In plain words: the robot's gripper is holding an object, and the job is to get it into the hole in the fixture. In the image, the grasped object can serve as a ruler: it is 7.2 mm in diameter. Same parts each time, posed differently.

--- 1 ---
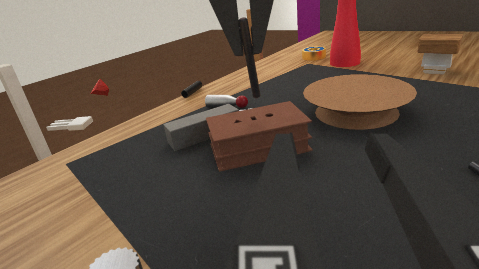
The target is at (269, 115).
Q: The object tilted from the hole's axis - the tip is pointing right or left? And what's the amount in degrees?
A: 4° right

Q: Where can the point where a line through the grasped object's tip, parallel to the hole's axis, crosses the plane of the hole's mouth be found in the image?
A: (258, 115)

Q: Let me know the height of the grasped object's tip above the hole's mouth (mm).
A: 19

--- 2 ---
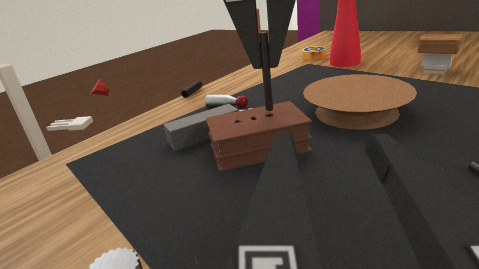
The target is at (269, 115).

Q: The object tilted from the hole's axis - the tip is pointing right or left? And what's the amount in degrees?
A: 0°

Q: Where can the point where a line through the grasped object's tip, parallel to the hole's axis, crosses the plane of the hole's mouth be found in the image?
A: (269, 112)

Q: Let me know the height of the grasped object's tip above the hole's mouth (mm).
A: 3

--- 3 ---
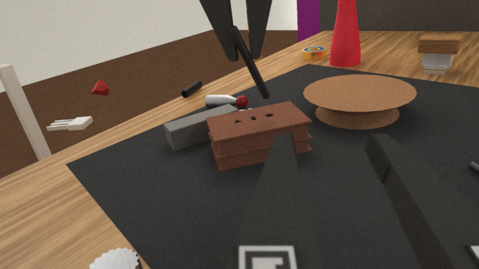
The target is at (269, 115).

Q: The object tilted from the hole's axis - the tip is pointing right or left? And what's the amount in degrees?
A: 19° right

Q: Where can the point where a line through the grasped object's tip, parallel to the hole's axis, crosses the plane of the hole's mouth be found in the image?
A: (268, 115)

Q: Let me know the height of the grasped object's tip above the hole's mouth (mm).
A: 18

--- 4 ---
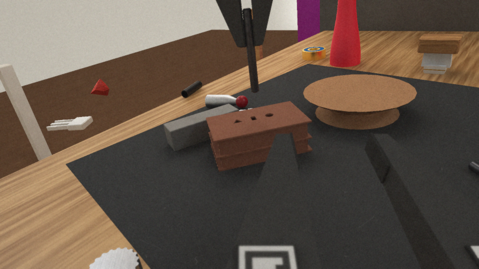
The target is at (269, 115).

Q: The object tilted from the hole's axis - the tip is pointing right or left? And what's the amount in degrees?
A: 0°

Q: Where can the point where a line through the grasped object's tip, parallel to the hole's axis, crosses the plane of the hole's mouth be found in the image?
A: (257, 116)

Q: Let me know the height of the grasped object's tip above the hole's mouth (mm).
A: 24

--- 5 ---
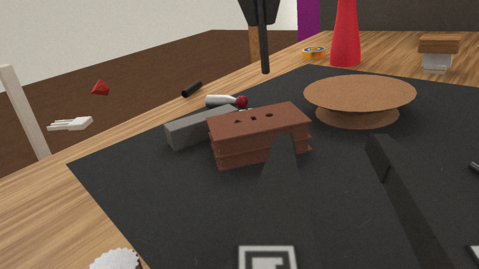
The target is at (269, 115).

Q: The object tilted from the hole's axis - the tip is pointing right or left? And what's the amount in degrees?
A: 0°

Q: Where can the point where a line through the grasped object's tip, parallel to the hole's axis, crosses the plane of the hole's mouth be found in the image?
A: (269, 115)

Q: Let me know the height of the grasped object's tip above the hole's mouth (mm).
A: 39

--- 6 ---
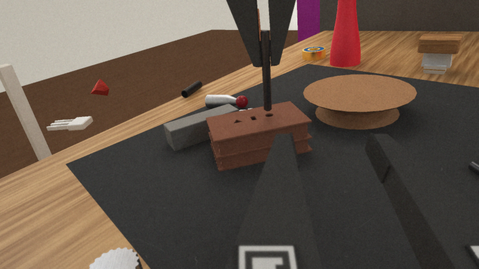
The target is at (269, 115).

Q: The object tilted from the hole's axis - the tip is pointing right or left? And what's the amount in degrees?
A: 2° left

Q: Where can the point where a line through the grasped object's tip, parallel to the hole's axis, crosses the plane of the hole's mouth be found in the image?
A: (268, 116)

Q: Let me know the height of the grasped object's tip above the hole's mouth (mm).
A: 6

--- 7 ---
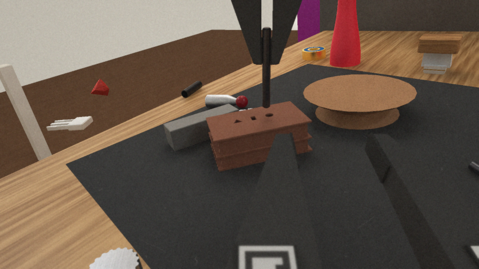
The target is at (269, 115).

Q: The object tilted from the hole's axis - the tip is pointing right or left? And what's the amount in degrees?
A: 5° left

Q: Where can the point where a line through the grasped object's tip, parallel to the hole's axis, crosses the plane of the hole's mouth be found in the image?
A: (266, 115)

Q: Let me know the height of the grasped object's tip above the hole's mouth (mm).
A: 8

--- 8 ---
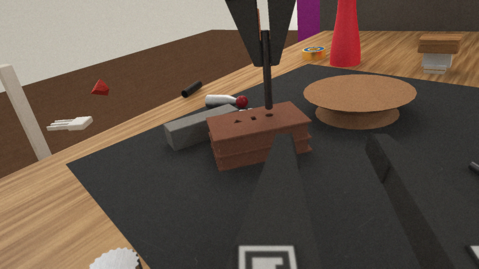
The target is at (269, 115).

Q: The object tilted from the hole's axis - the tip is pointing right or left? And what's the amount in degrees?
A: 1° left

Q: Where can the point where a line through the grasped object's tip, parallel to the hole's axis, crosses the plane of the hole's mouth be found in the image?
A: (269, 113)

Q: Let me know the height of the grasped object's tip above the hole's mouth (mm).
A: 5
